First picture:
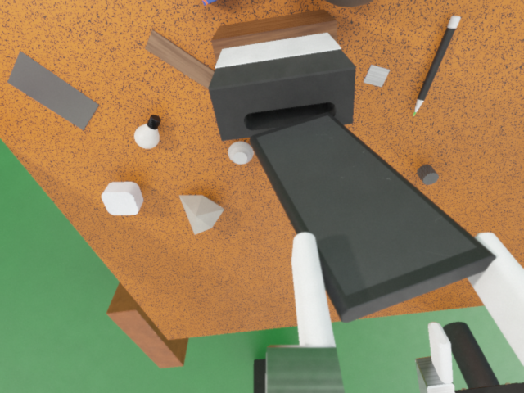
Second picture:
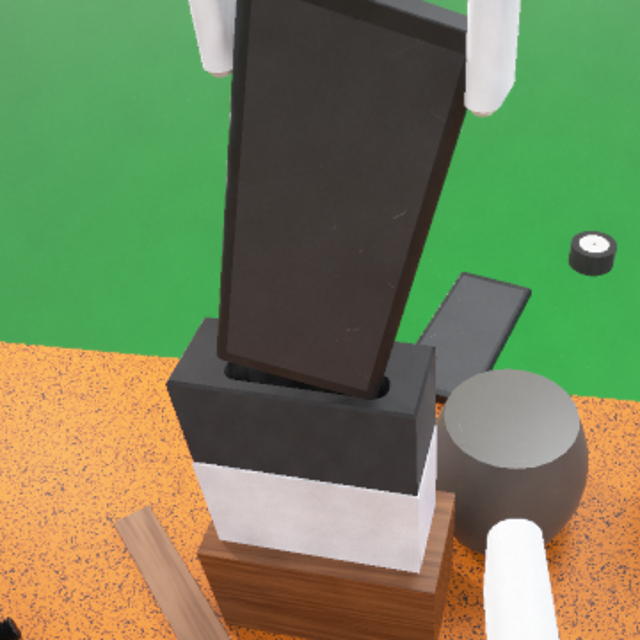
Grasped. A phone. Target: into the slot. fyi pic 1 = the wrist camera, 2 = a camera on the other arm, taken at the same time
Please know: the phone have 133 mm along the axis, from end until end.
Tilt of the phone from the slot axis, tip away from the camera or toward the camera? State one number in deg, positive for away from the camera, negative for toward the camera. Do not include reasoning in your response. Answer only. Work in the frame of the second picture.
7

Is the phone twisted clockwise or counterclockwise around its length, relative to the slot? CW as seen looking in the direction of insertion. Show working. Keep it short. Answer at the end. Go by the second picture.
Across its tip, its midline runs from [217, 350] to [377, 394]
Matched to the slot, that would run from [219, 347] to [376, 397]
So it's rolled about 3° counterclockwise
=> Counterclockwise

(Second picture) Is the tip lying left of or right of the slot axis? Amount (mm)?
Left, 2.6 mm

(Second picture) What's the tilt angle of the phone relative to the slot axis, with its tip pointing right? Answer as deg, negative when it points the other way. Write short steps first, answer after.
Tip at [298, 372]
50 mm back along its center line: [317, 267]
If it were straight, that would be at [278, 257]
The difference has a component of 37.0 px right
At about 3.24 px/mm, that's 37.0 / 3.24 = 11.4 mm
Its rear end leans asin(11.4 / 50) = 13° that way, so its tip points left
=> -13

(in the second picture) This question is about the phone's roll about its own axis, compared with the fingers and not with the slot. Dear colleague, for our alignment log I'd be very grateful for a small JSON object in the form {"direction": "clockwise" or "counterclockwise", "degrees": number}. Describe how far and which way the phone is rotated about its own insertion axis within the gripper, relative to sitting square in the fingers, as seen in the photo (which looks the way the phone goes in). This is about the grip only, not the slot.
{"direction": "counterclockwise", "degrees": 11}

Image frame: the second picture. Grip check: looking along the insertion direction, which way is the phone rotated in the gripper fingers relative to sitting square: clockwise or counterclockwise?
Counterclockwise

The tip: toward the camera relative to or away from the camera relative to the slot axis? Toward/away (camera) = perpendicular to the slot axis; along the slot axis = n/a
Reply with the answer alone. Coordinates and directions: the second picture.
Toward

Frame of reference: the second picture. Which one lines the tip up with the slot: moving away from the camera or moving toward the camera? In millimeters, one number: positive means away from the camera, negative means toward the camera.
5.0
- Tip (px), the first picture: [290, 129]
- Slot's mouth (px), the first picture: [289, 116]
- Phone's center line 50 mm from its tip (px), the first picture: [320, 166]
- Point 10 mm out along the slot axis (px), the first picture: [290, 123]
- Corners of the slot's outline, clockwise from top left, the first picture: [242, 114], [335, 101], [335, 119], [246, 131]
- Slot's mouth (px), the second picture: [306, 376]
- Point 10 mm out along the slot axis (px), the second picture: [303, 357]
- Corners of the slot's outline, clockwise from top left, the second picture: [232, 354], [393, 375], [385, 401], [219, 377]
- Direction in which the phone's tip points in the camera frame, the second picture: [-0.25, 0.60, 0.76]
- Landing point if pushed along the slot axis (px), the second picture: [301, 387]
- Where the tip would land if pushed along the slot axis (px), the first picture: [289, 124]
